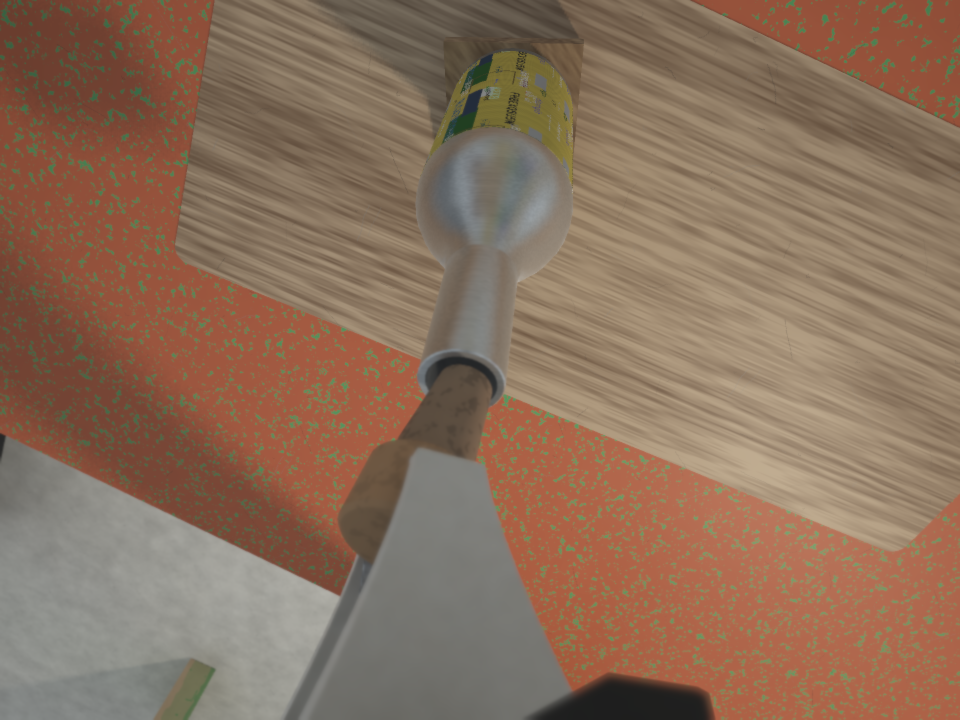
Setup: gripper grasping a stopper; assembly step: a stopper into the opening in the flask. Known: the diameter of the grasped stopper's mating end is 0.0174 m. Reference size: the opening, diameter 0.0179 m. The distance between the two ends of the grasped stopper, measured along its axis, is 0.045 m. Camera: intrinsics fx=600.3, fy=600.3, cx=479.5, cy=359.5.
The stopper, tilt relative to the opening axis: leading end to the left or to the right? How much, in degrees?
10° right

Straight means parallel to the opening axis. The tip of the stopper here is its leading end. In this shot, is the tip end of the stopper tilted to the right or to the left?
It's tilted to the right.

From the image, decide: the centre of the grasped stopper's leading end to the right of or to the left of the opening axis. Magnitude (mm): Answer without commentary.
1.1 mm right

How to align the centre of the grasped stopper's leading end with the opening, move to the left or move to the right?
Left

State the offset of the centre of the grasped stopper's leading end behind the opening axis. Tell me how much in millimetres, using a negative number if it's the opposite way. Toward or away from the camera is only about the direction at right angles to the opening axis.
-0.7

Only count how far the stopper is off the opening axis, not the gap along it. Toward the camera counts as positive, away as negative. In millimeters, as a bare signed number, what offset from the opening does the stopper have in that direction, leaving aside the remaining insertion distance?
0.7

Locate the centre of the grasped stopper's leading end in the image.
(465, 386)

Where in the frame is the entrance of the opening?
(461, 383)

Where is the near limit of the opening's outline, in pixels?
(465, 357)

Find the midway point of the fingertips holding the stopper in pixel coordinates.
(420, 498)

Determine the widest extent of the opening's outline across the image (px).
73

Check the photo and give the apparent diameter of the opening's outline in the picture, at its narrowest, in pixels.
50

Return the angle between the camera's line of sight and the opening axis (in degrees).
46

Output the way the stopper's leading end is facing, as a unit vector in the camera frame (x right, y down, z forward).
[0.27, -0.63, 0.73]

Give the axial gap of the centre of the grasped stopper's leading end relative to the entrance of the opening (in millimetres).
1.3

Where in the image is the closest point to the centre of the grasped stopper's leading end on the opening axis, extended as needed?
(460, 387)

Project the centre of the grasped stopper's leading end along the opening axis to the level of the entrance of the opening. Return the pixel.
(465, 382)
